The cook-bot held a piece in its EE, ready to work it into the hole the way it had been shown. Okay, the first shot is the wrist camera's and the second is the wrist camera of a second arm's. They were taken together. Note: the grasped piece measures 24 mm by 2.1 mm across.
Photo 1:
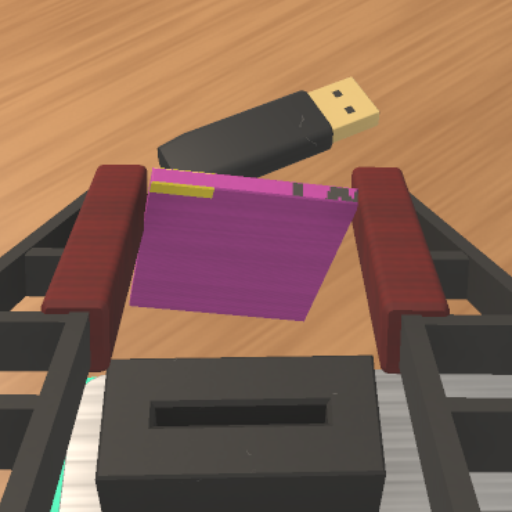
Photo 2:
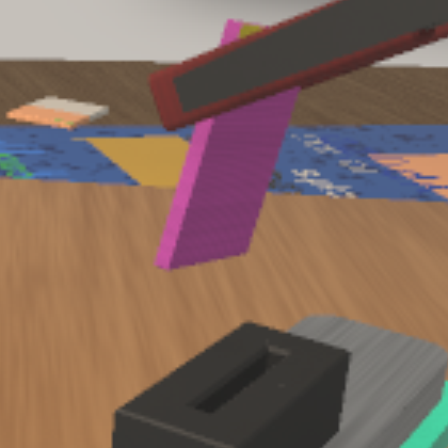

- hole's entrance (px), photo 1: (241, 413)
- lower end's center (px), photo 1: (217, 307)
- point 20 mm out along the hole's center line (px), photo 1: (240, 337)
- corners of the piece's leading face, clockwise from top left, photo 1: (130, 291), (303, 307), (303, 322), (128, 306)
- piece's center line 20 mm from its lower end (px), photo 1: (240, 236)
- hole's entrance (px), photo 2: (241, 377)
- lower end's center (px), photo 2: (202, 259)
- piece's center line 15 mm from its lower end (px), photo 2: (235, 154)
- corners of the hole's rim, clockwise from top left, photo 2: (192, 404), (269, 347), (286, 352), (210, 411)
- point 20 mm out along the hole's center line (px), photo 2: (259, 242)
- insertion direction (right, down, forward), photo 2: [-0.09, 0.93, 0.36]
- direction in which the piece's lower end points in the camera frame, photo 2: [-0.28, 0.92, 0.27]
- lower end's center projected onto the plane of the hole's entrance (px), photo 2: (190, 371)
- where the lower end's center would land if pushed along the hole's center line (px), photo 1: (219, 370)

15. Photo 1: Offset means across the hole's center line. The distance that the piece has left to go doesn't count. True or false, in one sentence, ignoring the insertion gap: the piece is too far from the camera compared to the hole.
True, it is too far from the camera.

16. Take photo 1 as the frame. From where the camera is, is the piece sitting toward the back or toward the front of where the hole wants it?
back

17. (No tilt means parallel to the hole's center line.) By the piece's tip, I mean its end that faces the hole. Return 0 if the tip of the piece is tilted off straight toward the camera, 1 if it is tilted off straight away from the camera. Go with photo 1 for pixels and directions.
1

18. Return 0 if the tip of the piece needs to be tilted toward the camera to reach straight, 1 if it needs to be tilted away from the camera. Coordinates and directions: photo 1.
0

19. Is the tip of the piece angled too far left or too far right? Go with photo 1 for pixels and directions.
Too far left

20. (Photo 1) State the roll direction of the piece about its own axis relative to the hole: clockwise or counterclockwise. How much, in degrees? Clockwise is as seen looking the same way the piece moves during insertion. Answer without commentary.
1° clockwise
